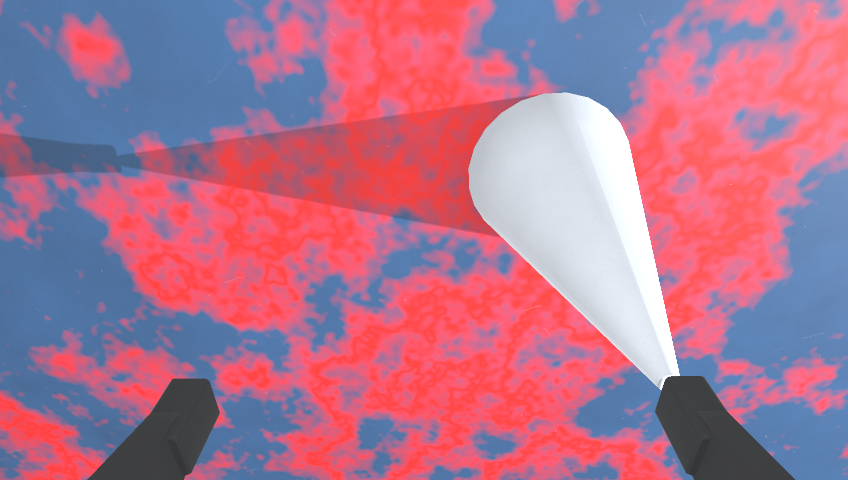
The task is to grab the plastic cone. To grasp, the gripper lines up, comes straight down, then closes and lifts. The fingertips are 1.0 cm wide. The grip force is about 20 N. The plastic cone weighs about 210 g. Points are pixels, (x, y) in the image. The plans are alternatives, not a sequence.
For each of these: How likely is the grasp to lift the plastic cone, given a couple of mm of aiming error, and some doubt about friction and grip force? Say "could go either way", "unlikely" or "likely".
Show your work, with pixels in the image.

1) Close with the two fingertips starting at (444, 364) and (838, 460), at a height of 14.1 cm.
Way in: clear.
Between the pads: nothing. They close 0.6 cm short of it.
Answer: unlikely

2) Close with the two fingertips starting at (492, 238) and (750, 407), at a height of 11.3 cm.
Way in: clear.
The fingers overlap it by 2.2 cm from their tips.
Width at the pads: 1.6 cm
Once gripped, the pads press on it about 15° from head-on.
Weight: about 210 g
Center of mass: (566, 206), 0.2 cm horizontally from the middle of where it's gripped
The pads can hold that.
Answer: likely
